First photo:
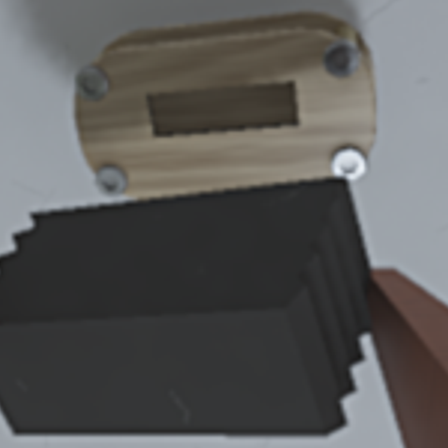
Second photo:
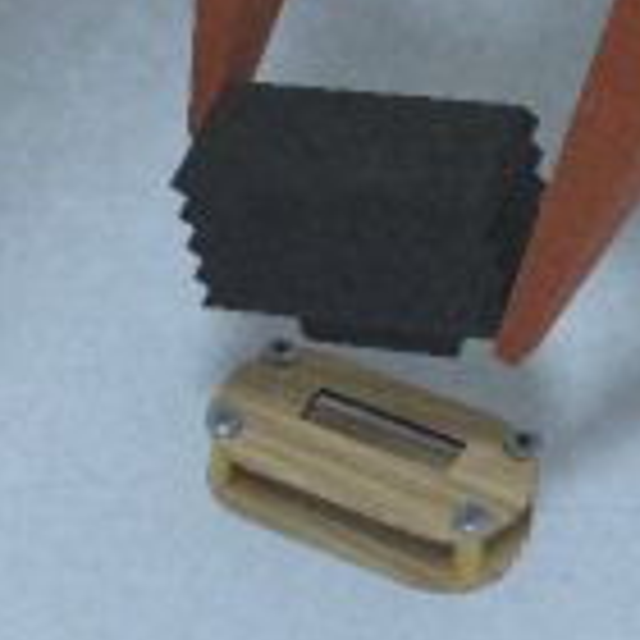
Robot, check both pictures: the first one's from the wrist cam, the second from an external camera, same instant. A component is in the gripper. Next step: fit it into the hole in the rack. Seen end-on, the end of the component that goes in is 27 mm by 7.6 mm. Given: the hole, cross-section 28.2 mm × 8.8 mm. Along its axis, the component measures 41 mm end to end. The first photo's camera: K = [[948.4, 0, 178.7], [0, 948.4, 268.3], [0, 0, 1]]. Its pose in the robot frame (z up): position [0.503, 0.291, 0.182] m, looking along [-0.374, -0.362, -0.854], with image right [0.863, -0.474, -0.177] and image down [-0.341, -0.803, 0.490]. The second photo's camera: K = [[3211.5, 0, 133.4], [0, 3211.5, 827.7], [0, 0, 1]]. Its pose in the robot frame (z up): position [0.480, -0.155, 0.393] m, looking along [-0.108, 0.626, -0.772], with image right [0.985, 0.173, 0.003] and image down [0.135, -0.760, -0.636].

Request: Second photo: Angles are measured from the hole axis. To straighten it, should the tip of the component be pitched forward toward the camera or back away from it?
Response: The tip should be pitched forward toward the camera.

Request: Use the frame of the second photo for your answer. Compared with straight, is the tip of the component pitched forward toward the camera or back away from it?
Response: The tip is pitched back away from the camera.

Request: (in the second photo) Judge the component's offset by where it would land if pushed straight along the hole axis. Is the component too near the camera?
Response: Yes

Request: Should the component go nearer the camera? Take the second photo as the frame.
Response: No

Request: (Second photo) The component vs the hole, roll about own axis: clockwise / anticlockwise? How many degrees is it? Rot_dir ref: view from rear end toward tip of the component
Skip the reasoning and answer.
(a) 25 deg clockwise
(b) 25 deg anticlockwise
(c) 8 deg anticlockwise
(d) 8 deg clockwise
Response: c

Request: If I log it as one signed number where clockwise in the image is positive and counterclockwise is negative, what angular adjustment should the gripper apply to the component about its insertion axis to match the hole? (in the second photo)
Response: 8°

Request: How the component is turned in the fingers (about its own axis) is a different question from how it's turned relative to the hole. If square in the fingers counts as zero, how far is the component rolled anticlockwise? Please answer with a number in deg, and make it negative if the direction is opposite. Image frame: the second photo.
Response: 21
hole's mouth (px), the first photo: (222,110)
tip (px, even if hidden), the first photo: (221,212)
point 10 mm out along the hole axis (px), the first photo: (214,129)
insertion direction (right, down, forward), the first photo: [0.18, -0.49, 0.85]
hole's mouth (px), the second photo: (382,430)
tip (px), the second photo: (388,334)
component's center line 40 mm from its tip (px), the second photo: (351,142)
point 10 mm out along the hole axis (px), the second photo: (386,386)
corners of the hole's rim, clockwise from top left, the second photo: (321,386), (468,443), (445,475), (297,417)
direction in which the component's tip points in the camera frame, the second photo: [0.20, 0.61, 0.76]
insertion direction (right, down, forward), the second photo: [0.00, 0.64, 0.77]
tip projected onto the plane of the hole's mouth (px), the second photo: (377,462)
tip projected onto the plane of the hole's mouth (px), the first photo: (242,146)

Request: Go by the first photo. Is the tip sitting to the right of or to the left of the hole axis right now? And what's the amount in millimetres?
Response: right, 6 mm

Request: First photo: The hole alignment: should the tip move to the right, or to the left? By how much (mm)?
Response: left, 6 mm
